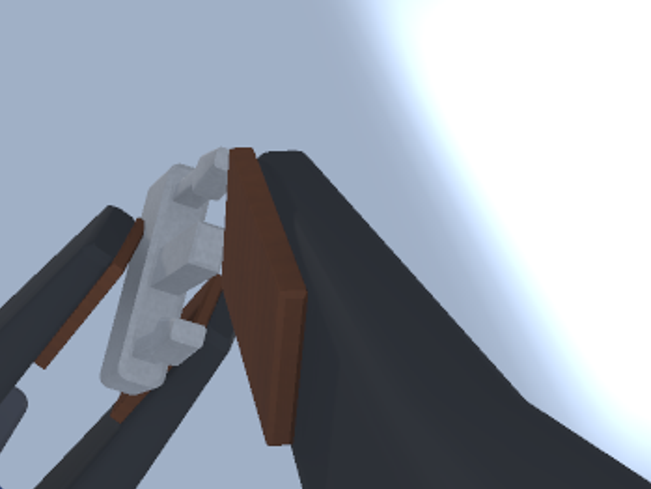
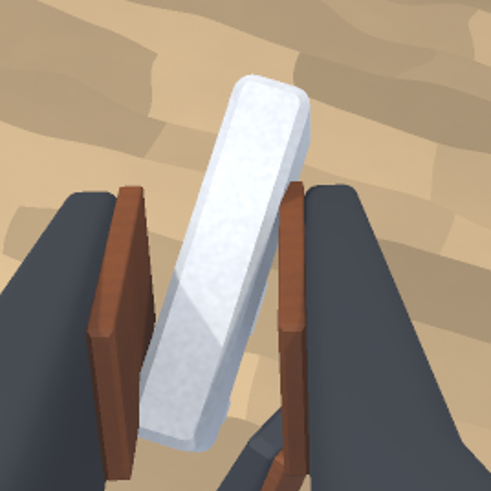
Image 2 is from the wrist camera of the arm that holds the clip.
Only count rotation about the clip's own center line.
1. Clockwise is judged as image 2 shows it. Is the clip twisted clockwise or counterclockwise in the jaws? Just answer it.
Clockwise
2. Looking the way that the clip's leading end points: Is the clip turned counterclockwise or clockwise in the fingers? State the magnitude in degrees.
Clockwise, 18.8°
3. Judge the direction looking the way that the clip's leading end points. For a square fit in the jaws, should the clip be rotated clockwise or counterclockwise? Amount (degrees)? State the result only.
Counterclockwise, 18.8°
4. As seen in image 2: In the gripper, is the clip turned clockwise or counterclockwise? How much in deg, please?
Clockwise, 18.8°
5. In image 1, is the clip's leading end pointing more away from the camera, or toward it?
Toward
